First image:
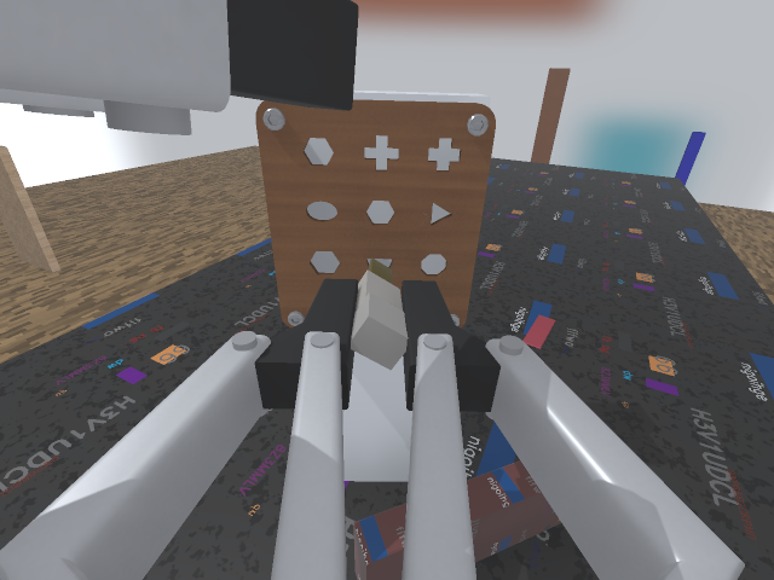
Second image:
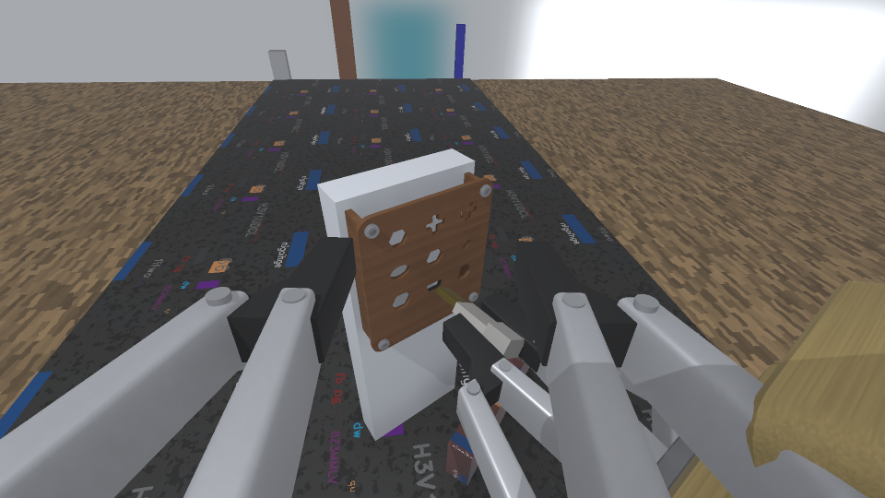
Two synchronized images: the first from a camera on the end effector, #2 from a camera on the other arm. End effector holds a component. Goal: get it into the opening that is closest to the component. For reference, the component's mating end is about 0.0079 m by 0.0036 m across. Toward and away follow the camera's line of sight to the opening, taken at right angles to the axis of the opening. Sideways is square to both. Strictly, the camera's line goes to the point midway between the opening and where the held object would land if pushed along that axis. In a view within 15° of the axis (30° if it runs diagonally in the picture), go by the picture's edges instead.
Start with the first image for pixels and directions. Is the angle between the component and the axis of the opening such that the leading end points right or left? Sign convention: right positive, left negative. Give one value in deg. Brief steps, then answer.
Leading end at (378, 267)
30 mm back along its center line: (379, 308)
If it were straight, that would be at (377, 318)
The difference has a component of 1.8 px right
At about 3.92 px/mm, that's 1.8 / 3.92 = 0.5 mm
Its rear end leans asin(0.5 / 30) = 1° that way, so its leading end points left
Answer: -1
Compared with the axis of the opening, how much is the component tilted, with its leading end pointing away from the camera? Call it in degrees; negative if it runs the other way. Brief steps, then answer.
If it were straight, the component would be seen about 26° from end-on
It's seen about 20° from end-on
Its rear end leans 26 - 20 = 6° towards the camera, so its leading end points away from the camera
Answer: 6
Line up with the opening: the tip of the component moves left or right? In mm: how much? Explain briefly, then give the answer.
Leading end at (378, 267), opening at (379, 264)
Gap along the axis ≈ 6.4 mm
Pushed straight in, it lands at (379, 259)
Its miss has a component of 0.5 px left
Scale that way ≈ 2.93 px/mm
Offset = 0.5 / 2.93 = 0.2 mm
Answer: right, 0.2 mm
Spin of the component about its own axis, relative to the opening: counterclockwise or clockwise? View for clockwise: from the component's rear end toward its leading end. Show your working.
Across its leading end, its midline runs from (368, 261) to (388, 273)
Matched to the opening, that would run from (367, 267) to (390, 267)
So it's rolled about 32° clockwise
Answer: clockwise
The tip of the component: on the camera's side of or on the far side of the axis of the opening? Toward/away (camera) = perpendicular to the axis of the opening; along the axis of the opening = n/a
camera's side
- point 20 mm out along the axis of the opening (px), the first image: (378, 294)
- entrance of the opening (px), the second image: (434, 285)
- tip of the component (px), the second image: (441, 290)
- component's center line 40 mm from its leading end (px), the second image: (501, 338)
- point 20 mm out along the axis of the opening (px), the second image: (459, 310)
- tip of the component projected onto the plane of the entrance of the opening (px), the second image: (434, 282)
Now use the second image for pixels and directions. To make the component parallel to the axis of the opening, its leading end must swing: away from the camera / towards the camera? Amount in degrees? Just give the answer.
towards, 4°
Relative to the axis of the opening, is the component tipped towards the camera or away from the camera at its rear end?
towards
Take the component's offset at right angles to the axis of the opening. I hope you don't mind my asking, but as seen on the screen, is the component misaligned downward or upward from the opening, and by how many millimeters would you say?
Upward, 1.0 mm
